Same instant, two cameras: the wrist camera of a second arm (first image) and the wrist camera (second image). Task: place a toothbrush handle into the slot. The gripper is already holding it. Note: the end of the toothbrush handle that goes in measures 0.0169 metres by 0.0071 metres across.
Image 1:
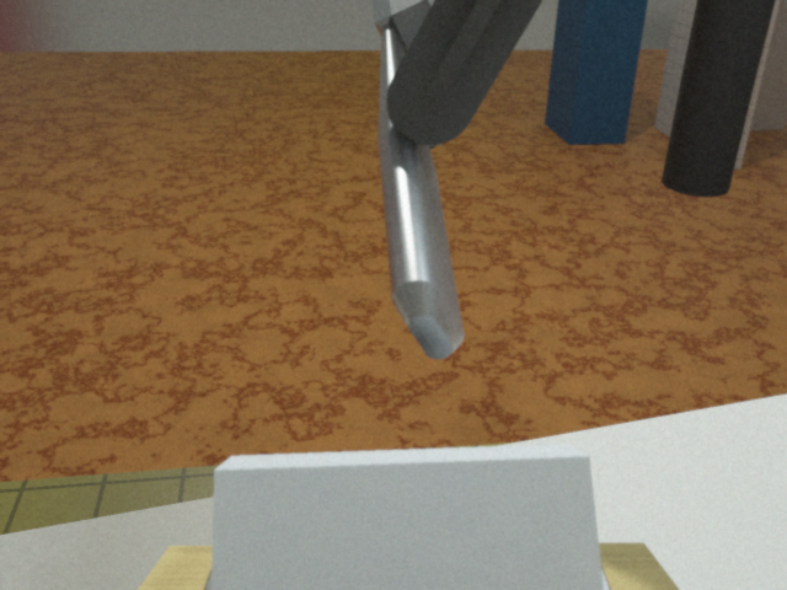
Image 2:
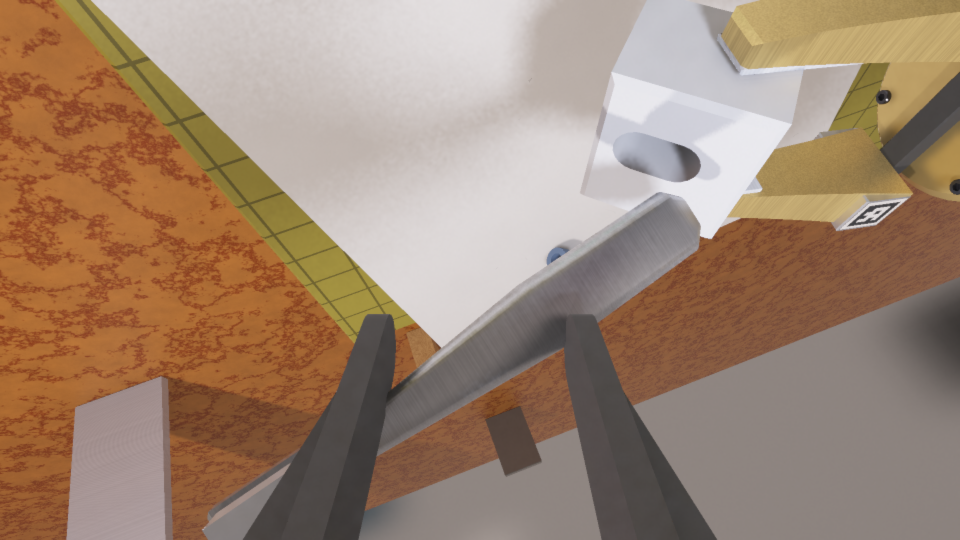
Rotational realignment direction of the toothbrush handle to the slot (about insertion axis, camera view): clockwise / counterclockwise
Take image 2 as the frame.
counterclockwise
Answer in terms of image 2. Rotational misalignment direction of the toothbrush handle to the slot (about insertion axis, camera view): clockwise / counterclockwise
clockwise
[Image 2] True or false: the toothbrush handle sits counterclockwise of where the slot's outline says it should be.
False.
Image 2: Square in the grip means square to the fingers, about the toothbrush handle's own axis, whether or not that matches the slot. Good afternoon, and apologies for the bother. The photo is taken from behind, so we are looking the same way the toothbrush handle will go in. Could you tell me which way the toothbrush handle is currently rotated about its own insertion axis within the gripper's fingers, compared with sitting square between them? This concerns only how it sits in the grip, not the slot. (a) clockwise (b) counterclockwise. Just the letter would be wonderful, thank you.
a
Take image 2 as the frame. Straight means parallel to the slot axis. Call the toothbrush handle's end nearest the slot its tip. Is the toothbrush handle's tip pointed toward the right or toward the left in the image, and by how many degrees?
Toward the right, 29°
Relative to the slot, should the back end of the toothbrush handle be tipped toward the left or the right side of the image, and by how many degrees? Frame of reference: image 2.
Toward the right side, 29 degrees
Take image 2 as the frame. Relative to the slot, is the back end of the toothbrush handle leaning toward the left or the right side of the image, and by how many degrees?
Toward the left side, 29 degrees
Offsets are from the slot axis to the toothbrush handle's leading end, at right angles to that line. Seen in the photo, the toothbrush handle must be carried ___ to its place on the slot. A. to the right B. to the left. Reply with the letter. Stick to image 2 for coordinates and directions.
B
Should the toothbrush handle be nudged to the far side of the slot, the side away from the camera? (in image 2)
Yes
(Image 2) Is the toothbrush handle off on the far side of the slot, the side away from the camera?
No
